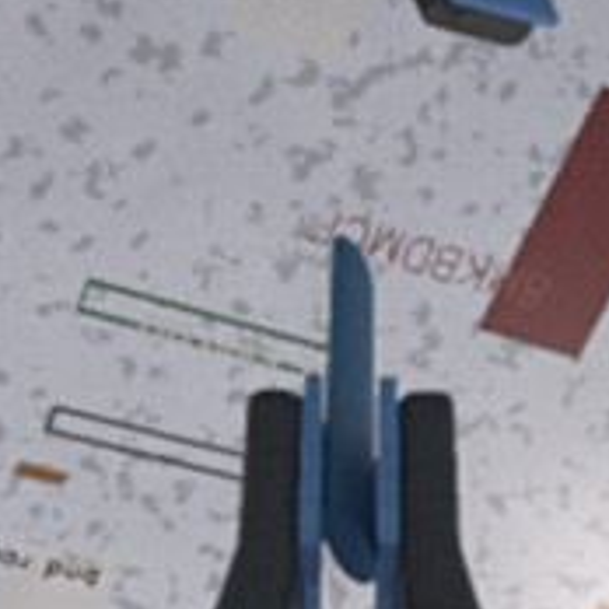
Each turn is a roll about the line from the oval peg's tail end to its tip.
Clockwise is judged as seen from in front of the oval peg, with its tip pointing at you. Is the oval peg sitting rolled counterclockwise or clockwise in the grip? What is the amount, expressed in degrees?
clockwise, 24°
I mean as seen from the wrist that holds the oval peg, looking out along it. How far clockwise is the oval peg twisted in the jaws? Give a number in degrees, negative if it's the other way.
-24
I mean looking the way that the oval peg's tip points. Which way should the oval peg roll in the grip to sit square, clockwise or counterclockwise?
clockwise
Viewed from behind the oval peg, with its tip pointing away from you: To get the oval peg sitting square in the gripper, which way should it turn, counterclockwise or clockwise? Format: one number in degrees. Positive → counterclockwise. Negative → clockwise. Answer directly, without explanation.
-24
